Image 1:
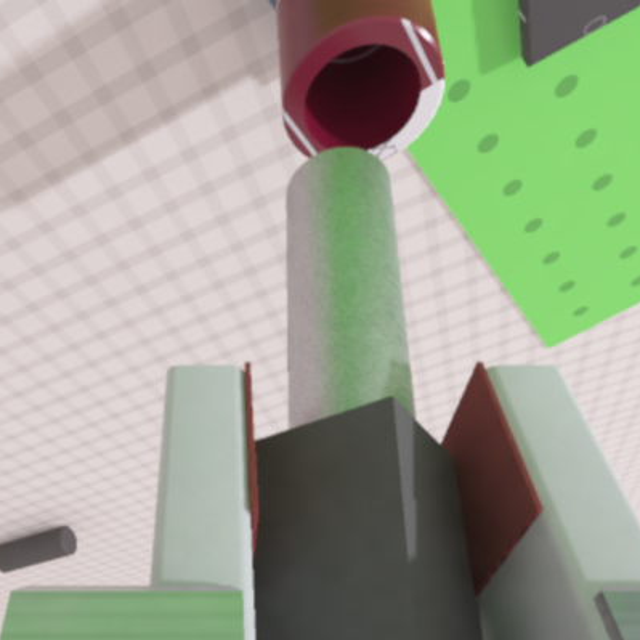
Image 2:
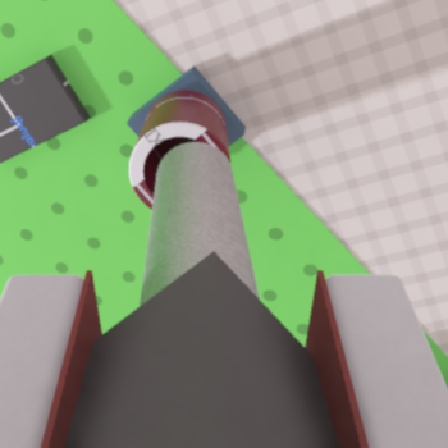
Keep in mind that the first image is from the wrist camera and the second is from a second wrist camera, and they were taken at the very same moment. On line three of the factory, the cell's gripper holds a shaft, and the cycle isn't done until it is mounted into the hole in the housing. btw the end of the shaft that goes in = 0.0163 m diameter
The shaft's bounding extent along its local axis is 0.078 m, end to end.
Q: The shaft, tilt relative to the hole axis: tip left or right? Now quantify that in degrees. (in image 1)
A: Right, 1°
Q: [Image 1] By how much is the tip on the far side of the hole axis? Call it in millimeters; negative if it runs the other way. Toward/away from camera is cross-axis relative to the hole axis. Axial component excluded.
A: 3
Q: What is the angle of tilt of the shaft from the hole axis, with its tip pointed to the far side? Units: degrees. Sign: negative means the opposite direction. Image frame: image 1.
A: 3
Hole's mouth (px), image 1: (361, 103)
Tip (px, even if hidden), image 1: (337, 186)
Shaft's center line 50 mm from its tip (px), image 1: (353, 473)
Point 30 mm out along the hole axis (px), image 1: (379, 254)
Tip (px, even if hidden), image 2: (194, 174)
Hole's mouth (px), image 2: (180, 171)
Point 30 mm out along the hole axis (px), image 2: (171, 239)
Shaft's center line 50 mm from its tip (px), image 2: (202, 375)
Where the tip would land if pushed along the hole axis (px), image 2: (195, 153)
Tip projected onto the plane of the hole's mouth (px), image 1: (331, 130)
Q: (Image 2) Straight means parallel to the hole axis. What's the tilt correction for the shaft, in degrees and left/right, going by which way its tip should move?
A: 2° right
